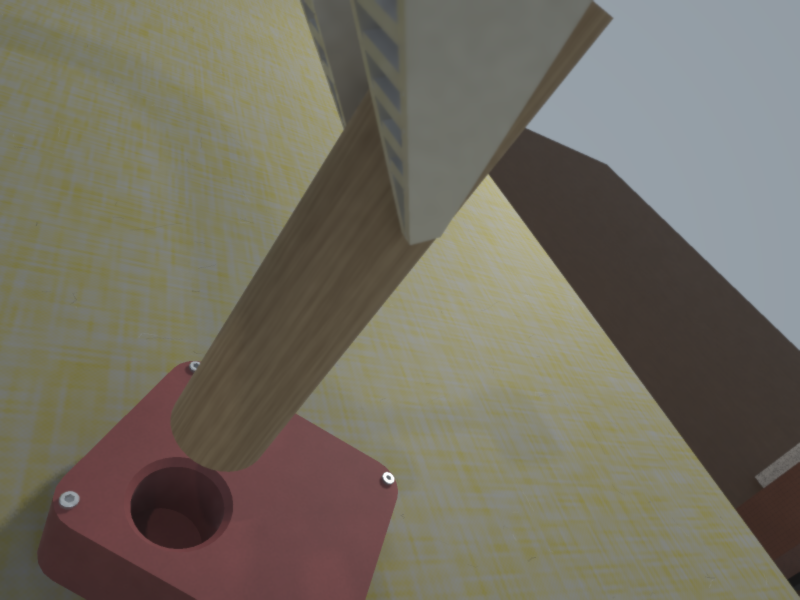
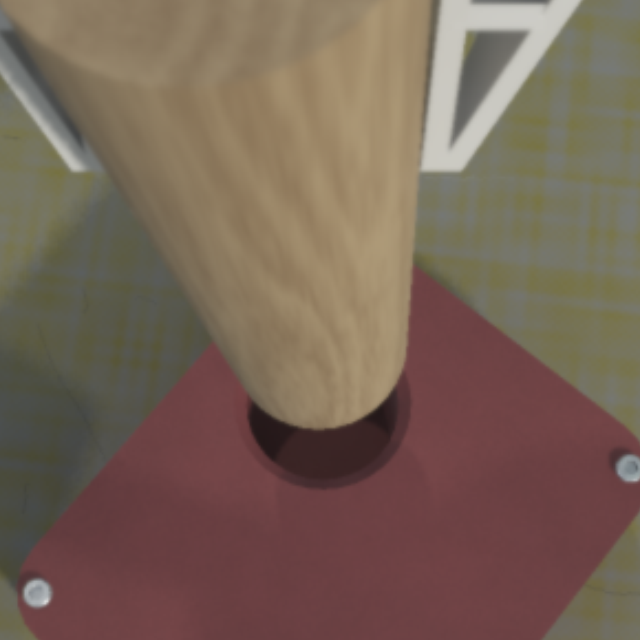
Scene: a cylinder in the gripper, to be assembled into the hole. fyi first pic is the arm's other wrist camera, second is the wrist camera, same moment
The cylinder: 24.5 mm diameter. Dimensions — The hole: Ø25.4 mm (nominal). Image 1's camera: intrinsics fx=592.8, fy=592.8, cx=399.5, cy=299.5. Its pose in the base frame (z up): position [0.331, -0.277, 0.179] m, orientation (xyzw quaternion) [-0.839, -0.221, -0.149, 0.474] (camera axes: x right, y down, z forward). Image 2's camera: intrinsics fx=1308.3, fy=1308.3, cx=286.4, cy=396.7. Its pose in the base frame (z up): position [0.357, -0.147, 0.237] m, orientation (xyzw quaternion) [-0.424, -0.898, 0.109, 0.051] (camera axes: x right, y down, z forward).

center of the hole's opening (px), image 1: [180, 501]
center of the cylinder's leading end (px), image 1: [220, 426]
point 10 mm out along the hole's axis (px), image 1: [191, 481]
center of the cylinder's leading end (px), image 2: [318, 342]
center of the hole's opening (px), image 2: [322, 402]
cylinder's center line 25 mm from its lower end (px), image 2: [308, 300]
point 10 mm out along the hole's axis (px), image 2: [324, 387]
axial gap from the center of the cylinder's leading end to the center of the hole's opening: 35.4 mm
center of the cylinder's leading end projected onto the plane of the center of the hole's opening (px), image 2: [313, 401]
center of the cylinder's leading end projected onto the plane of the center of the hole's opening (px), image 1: [181, 506]
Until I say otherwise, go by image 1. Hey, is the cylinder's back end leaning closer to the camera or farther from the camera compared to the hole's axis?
closer
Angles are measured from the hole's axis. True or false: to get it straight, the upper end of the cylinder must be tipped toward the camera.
False
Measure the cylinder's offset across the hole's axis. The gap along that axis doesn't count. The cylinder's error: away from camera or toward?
Toward the camera.
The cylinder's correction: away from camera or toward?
Away from the camera.
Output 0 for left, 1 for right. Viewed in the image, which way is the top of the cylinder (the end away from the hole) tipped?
1
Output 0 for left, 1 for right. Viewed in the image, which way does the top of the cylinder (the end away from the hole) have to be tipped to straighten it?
0
